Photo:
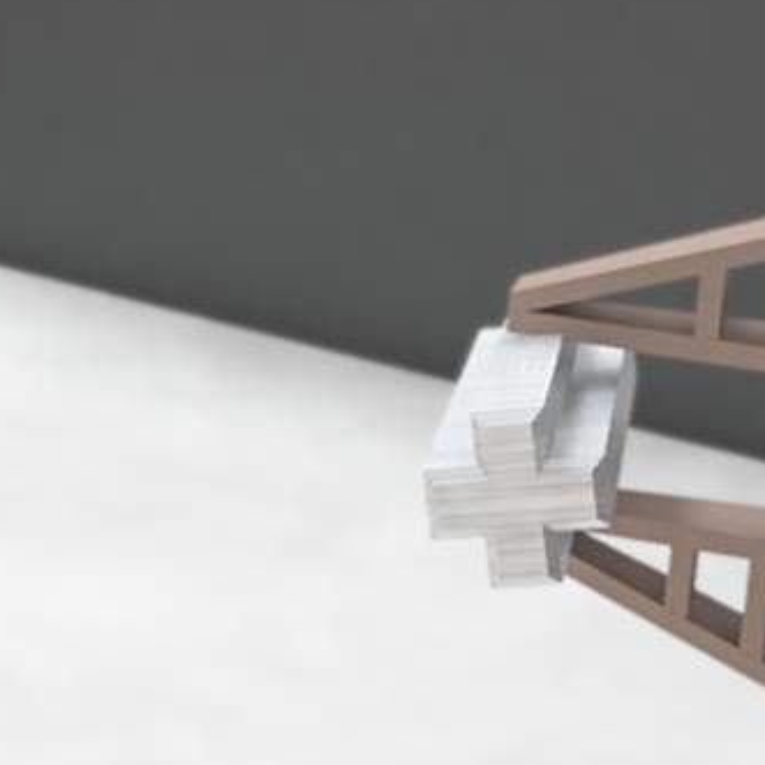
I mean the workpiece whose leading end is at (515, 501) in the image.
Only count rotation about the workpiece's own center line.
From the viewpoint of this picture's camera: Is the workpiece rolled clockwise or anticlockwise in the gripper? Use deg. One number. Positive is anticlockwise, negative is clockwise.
12

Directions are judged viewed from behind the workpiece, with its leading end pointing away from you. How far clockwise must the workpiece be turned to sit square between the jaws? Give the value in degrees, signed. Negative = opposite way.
-12

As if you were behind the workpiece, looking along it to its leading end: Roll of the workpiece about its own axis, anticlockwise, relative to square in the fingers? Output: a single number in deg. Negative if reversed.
-12

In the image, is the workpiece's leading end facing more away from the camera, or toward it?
Toward

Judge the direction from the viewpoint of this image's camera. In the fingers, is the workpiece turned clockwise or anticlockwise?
Anticlockwise
